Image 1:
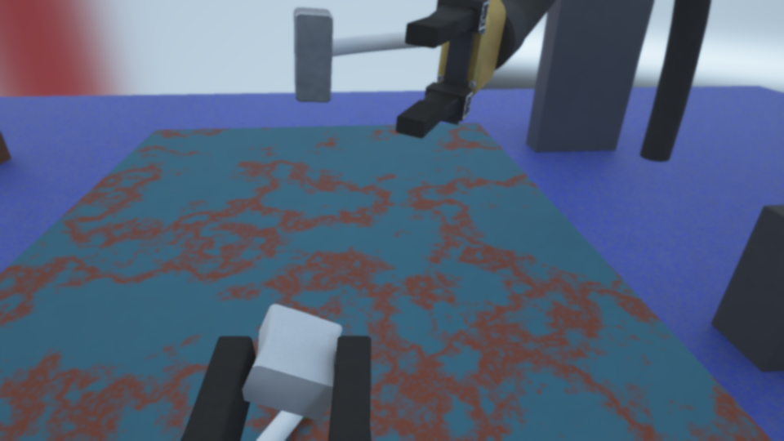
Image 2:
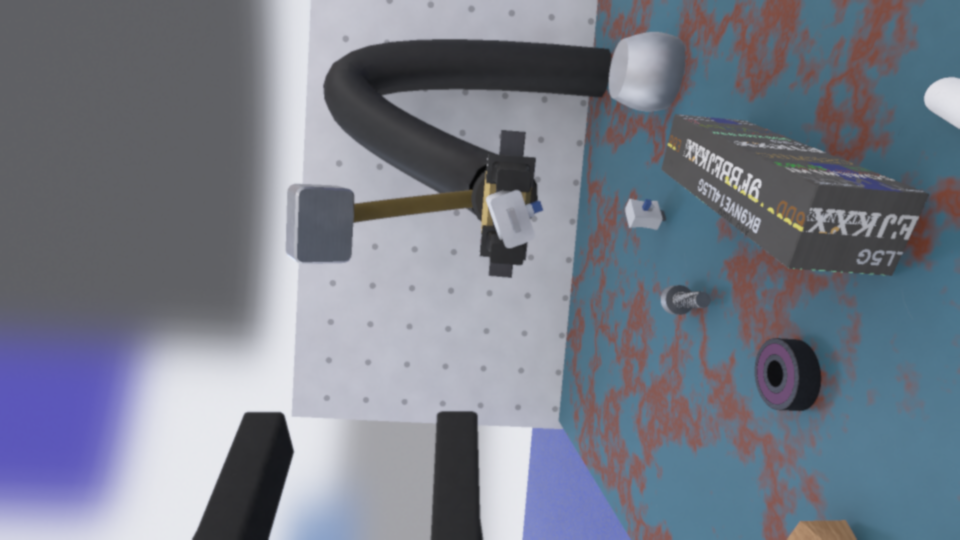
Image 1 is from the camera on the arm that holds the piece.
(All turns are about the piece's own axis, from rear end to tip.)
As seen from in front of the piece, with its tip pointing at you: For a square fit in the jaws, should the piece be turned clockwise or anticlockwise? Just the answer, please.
Clockwise
